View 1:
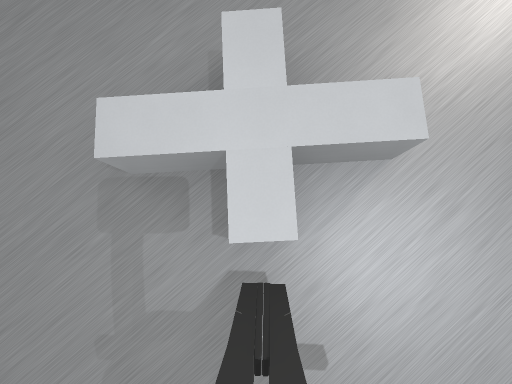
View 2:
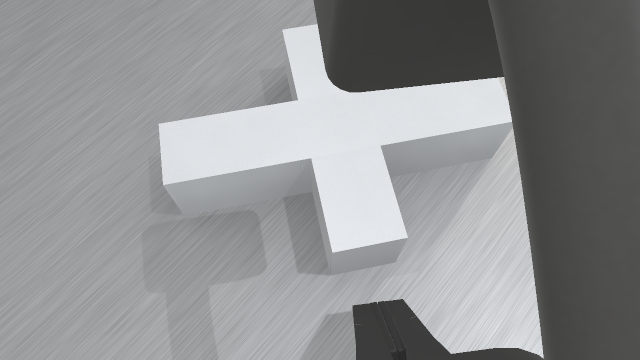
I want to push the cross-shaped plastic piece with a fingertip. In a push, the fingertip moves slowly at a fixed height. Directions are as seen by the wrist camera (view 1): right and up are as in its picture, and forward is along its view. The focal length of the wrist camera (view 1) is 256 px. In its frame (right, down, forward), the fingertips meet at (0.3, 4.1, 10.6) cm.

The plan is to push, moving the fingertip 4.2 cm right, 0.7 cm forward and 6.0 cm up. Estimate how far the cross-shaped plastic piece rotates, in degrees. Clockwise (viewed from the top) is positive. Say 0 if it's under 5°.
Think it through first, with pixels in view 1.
The push goes from (263, 291) to (357, 149).
In view 1, it goes mostly up.
The center of mass is at (257, 131).
The push's line passes right of the center of mass.
Pushing up, right of the center of mass, turns it counterclockwise.
Answer: -35
